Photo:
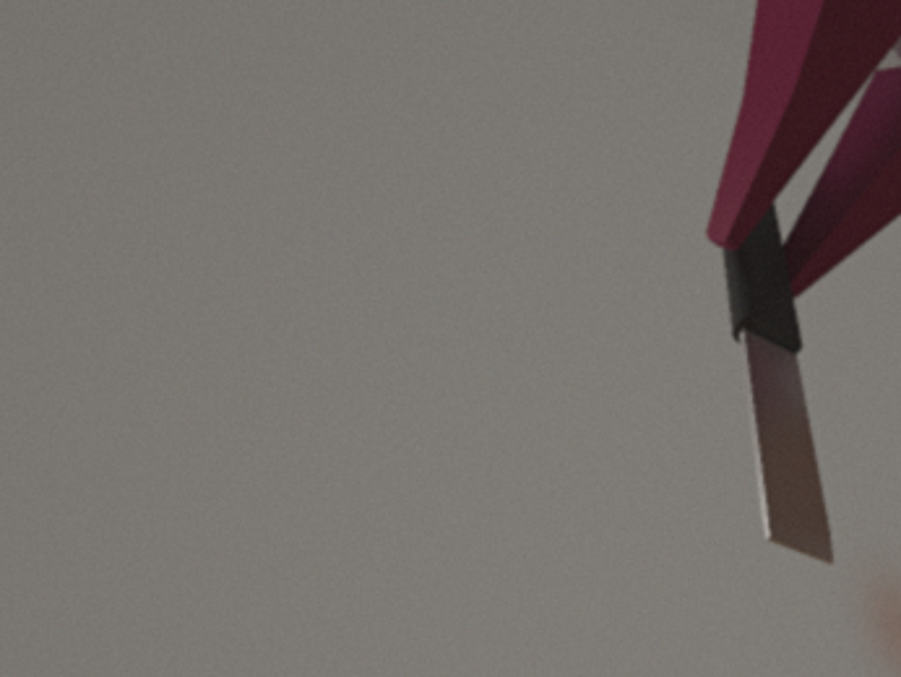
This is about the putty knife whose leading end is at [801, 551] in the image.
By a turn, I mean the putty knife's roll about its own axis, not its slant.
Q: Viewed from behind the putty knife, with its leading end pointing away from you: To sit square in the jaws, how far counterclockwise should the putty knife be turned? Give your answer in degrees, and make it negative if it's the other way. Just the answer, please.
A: +12

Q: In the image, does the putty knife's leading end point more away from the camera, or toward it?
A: toward
